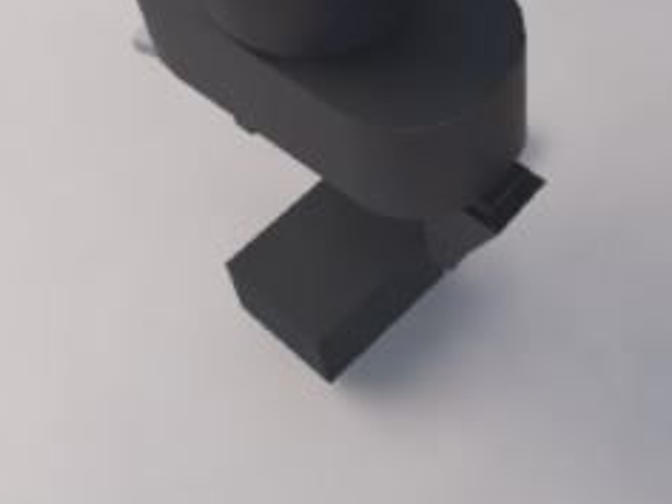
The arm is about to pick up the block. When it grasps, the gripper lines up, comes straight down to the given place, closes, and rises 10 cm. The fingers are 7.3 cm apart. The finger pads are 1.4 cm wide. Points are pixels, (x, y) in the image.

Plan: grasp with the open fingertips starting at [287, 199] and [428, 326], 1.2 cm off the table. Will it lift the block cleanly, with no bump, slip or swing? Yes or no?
Yes
